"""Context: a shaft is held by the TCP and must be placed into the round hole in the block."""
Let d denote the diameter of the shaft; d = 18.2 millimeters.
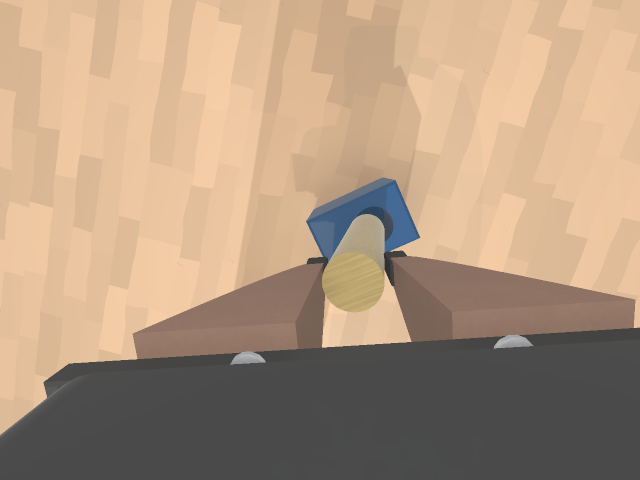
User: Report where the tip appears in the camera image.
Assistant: (366, 231)

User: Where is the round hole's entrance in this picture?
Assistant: (373, 226)

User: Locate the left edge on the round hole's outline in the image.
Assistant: (354, 226)

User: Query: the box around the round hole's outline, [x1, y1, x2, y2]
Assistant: [354, 206, 393, 245]

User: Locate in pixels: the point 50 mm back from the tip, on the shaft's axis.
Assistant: (361, 252)

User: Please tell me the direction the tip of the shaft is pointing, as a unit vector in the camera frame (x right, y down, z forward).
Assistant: [0.16, -0.19, 0.97]

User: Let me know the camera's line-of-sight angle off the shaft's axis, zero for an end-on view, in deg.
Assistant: 10°

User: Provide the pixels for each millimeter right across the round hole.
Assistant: 1.9

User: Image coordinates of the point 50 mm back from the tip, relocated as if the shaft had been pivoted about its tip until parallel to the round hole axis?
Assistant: (375, 252)

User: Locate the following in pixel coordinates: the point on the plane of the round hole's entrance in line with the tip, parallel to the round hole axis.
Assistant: (366, 229)

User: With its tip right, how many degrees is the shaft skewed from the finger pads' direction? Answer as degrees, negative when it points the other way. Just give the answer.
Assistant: 6

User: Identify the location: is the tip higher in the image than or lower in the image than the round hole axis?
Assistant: lower

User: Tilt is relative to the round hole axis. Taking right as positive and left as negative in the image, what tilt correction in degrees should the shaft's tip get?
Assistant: -6°

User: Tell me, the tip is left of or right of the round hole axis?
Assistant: left

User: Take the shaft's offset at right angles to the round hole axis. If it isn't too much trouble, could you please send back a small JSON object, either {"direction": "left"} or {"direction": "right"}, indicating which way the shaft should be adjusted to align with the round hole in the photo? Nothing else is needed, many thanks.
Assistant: {"direction": "right"}
